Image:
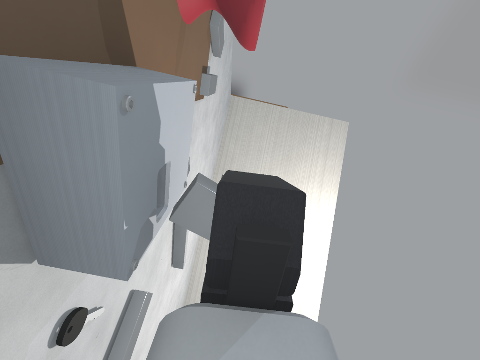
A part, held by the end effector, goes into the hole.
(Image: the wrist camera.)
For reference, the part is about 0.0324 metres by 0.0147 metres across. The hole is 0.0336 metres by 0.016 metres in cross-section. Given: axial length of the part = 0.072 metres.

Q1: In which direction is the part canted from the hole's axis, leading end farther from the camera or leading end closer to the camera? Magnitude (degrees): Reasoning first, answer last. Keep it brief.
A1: If it were straight, the part would be seen about 78° from end-on
It's seen about 98° from end-on
Its back end leans 98 - 78 = 20° farther from the camera, so its leading end points closer to the camera
So: 20° closer

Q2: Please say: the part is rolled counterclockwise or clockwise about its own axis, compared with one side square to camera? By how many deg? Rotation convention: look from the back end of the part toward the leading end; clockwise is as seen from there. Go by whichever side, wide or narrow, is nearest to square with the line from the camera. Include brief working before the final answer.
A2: Across its leading end, its midline runs from (171, 213) to (197, 176)
Square to the camera, that would run from (169, 219) to (197, 173)
So it's rolled about 32° counterclockwise
So: 32° counterclockwise

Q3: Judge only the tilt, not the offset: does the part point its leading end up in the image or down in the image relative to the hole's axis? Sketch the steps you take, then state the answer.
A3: Leading end at (183, 196)
20 mm back along its center line: (210, 211)
If it were straight, that would be at (215, 202)
The difference has a component of 9.4 px down in the image
At about 1.59 px/mm, that's 9.4 / 1.59 = 5.9 mm
Its back end leans asin(5.9 / 20) = 17° that way, so its leading end points up in the image
So: Up

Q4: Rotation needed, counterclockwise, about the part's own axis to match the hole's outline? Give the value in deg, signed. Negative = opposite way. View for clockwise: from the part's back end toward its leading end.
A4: 3
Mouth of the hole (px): (163, 191)
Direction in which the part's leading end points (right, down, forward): [-0.80, -0.51, -0.31]
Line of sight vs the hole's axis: 73°
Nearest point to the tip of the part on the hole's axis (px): (183, 196)
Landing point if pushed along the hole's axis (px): (163, 191)
